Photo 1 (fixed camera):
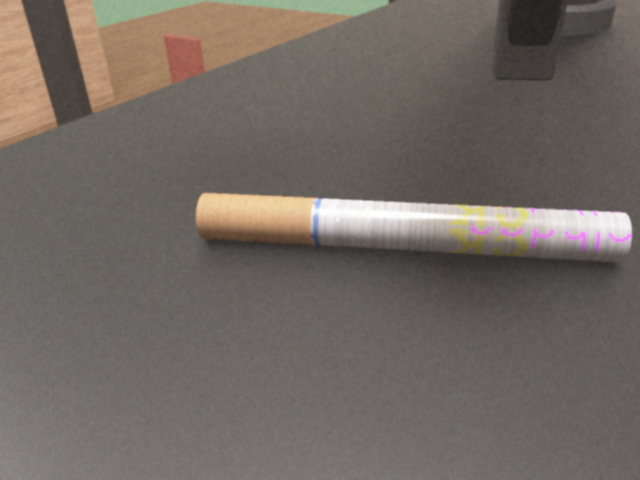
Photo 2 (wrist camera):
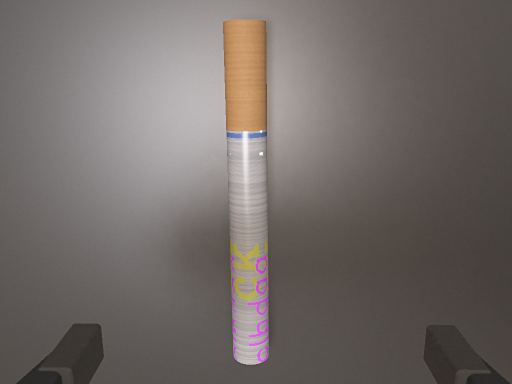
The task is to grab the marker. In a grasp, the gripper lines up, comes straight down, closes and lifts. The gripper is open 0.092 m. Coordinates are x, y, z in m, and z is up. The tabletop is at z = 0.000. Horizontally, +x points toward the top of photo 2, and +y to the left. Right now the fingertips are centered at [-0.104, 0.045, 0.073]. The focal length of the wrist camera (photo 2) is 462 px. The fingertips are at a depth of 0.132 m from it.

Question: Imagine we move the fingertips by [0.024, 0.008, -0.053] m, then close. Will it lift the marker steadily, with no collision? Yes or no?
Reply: No

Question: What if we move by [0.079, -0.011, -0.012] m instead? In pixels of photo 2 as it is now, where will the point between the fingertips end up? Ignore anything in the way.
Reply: [305, 55]

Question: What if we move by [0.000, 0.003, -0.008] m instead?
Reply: [253, 327]

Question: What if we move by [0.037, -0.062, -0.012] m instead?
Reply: [476, 206]

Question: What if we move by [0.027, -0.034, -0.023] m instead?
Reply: [368, 228]

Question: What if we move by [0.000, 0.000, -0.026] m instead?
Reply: [262, 300]

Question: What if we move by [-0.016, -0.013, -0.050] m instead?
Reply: [294, 309]
